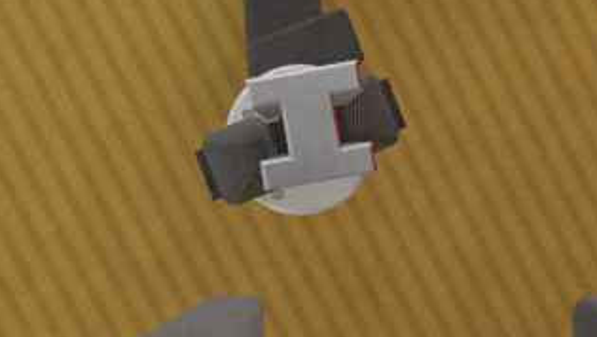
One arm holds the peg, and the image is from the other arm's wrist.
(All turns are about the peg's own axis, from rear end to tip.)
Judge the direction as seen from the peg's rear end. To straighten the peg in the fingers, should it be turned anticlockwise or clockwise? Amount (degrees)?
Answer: 11° clockwise

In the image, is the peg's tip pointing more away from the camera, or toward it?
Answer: Toward
